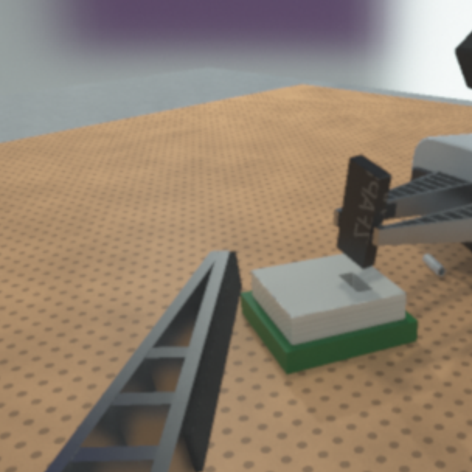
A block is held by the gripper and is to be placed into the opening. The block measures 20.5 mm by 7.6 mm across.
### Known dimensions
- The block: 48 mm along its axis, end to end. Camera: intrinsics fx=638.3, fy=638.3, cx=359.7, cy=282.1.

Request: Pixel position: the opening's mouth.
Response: (355, 281)
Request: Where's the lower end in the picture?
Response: (354, 256)
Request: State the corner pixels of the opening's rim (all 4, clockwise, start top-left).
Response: (338, 274), (353, 272), (373, 289), (357, 292)
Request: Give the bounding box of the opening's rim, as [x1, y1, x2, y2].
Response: [338, 272, 373, 292]
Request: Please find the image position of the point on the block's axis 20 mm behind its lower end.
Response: (361, 221)
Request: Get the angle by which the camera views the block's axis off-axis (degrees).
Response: 54
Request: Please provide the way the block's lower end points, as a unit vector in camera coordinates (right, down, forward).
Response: [-0.14, 0.78, 0.61]
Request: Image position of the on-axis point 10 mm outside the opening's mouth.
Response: (355, 262)
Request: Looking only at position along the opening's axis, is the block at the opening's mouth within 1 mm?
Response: no
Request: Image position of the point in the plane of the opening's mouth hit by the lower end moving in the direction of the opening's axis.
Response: (354, 283)
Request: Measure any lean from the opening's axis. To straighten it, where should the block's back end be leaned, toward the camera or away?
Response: It should be leaned away from the camera.
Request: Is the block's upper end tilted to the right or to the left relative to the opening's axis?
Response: right
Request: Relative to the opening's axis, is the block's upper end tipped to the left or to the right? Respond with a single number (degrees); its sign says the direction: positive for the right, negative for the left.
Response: 7
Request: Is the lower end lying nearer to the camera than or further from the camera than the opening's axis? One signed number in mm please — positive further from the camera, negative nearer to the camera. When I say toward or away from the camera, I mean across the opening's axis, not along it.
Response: -2
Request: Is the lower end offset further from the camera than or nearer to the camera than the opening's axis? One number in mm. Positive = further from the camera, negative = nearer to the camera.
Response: -2
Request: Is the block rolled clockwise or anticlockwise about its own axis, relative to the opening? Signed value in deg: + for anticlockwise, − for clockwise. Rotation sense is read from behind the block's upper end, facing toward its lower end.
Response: 14
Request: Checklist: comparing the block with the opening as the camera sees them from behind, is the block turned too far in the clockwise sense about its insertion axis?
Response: No
